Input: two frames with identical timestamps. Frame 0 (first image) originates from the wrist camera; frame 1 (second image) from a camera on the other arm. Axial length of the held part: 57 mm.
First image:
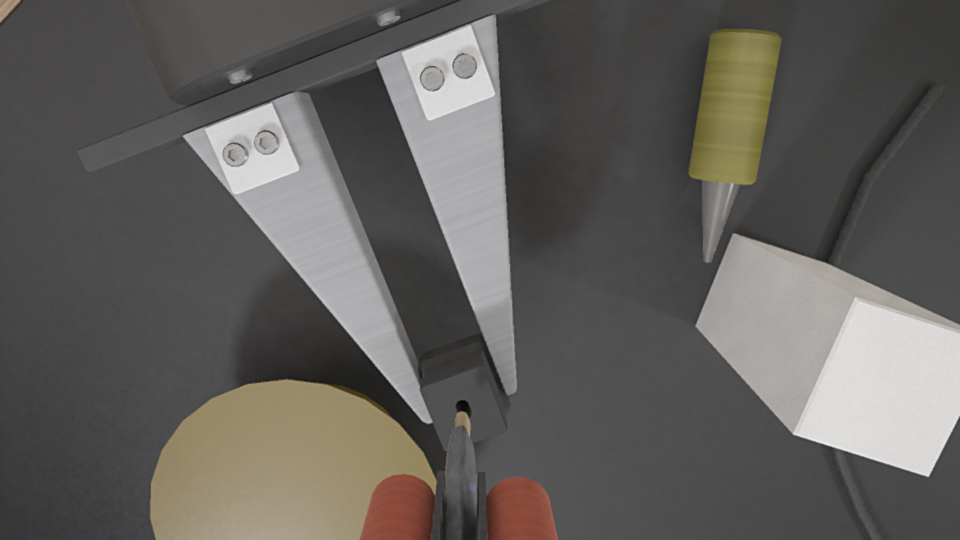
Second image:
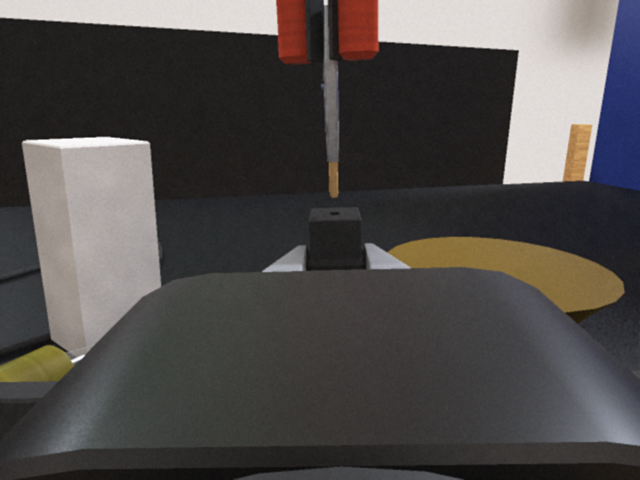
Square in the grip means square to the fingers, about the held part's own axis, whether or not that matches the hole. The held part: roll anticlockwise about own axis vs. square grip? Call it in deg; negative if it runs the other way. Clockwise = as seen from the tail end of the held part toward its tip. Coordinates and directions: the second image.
22

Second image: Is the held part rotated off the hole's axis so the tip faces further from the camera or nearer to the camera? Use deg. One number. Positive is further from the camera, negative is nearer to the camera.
0

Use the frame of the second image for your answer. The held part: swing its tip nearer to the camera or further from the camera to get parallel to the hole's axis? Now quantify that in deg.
0°

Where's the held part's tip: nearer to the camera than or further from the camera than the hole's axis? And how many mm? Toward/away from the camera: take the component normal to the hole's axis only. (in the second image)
0.2 mm nearer
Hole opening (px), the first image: [463, 409]
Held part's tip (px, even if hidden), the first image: [463, 418]
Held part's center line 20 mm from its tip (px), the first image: [461, 456]
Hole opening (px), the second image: [334, 213]
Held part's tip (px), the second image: [334, 196]
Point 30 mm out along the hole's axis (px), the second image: [332, 120]
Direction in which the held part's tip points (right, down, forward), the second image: [0.04, 0.96, 0.28]
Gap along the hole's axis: 5.7 mm
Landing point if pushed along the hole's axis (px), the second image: [334, 213]
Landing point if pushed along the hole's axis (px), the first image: [463, 408]

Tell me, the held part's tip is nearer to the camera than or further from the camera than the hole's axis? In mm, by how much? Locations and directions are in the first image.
0.2 mm nearer

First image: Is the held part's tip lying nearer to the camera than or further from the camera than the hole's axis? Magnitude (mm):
0.2 mm nearer
